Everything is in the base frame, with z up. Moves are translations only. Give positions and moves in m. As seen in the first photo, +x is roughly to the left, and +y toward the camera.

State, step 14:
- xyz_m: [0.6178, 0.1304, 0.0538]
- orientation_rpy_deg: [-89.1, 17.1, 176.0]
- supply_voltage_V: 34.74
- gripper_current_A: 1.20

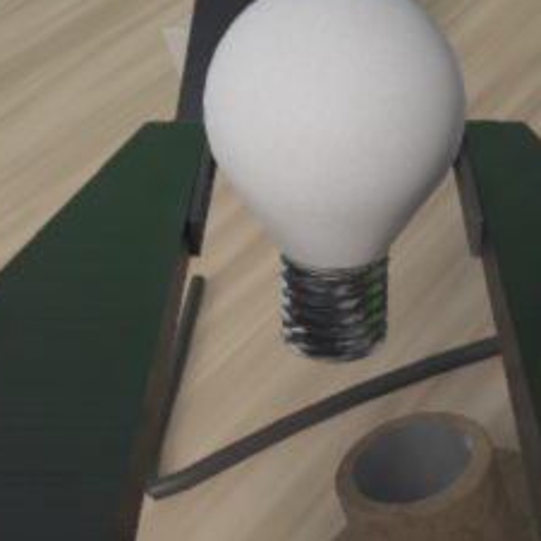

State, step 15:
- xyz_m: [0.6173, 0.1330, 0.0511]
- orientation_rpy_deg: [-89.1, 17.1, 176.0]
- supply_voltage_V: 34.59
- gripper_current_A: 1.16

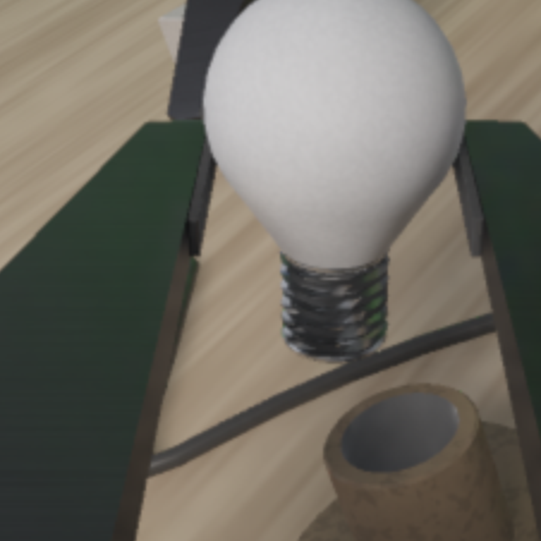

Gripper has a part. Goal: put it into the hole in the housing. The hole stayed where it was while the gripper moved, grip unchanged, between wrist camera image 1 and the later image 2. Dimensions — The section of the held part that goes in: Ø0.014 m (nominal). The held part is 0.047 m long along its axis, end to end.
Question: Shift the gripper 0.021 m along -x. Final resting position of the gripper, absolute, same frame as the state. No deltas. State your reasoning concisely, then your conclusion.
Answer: Now at [0.6173, 0.1330, 0.0511]
Move by [-0.0210, 0.0000, 0.0000]
x: 0.6173 - 0.0210 = 0.5963
y: 0.1330 + 0.0000 = 0.1330
z: 0.0511 + 0.0000 = 0.0511
Answer: [0.5963, 0.1330, 0.0511]
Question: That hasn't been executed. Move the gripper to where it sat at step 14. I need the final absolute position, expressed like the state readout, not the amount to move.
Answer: [0.6178, 0.1304, 0.0538]
